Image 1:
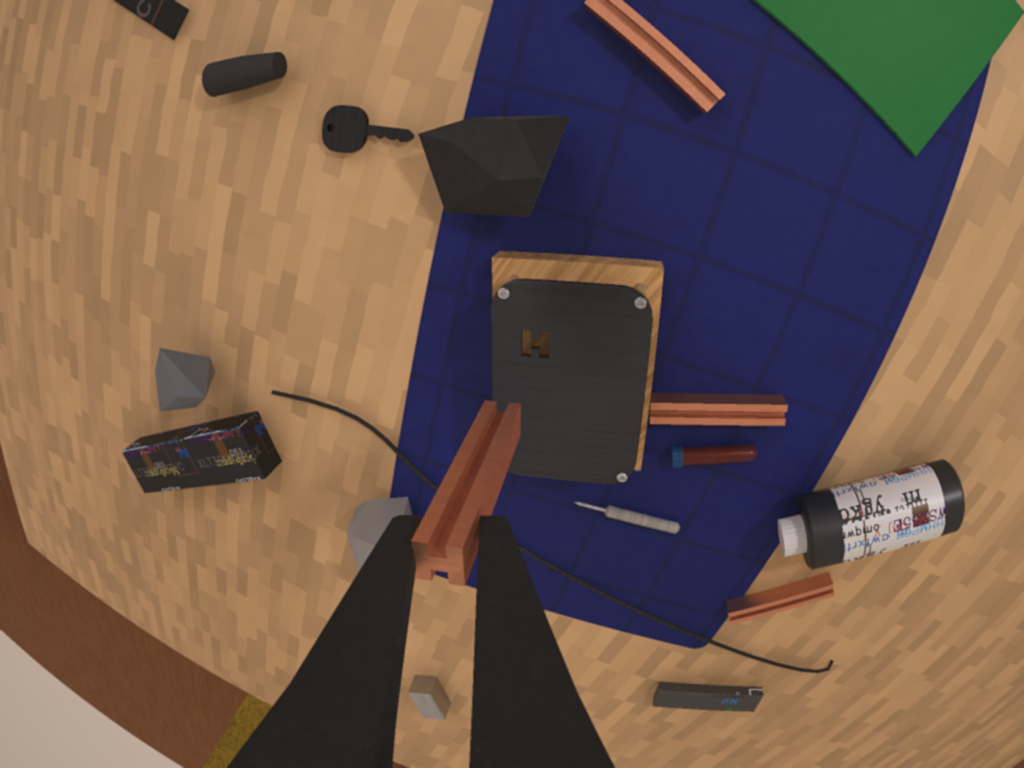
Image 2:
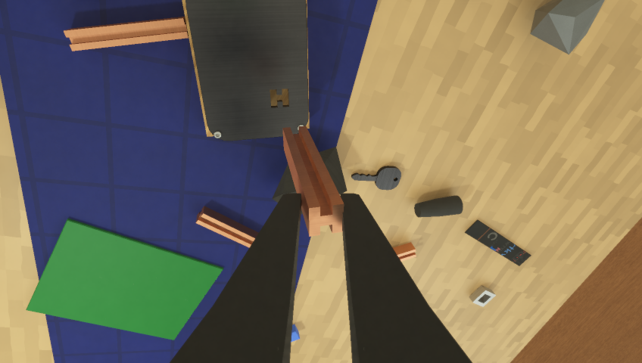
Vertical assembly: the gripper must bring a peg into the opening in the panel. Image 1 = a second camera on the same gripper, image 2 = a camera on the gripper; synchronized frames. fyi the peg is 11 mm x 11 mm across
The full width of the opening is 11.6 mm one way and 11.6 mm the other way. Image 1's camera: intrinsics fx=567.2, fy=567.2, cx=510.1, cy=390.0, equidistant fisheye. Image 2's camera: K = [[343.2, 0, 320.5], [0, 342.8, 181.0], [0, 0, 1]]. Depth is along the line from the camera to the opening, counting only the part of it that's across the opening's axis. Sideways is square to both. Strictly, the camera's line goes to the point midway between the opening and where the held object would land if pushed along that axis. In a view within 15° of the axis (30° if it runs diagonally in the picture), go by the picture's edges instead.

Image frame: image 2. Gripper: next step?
It's lined up and straight, so guide it straight in.
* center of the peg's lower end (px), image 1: (502, 418)
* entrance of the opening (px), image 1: (535, 344)
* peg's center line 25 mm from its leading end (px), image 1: (483, 461)
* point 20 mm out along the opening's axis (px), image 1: (526, 362)
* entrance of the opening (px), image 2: (279, 98)
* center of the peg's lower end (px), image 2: (294, 137)
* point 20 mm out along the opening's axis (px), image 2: (283, 108)
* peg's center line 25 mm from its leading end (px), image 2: (303, 161)
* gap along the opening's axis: 63.8 mm
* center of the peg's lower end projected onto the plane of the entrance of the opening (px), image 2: (279, 98)
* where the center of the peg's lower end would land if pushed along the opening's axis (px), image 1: (535, 344)
